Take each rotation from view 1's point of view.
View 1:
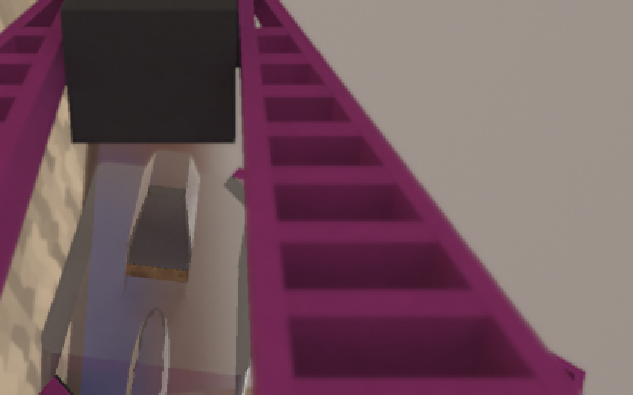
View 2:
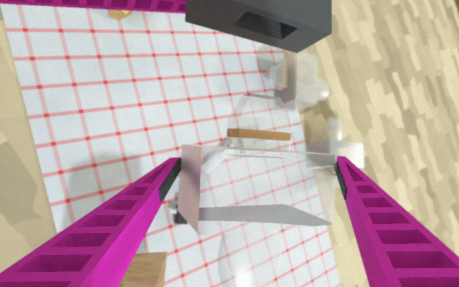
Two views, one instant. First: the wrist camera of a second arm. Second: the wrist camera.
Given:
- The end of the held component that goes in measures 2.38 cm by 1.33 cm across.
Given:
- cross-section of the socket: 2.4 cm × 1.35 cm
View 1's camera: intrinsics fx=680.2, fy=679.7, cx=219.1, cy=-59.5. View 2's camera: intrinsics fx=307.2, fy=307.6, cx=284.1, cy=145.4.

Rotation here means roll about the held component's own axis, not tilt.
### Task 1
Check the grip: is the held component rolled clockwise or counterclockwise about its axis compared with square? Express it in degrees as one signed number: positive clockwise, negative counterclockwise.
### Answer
-29
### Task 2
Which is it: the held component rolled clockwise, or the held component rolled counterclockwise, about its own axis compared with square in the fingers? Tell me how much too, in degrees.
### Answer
29 degrees counterclockwise
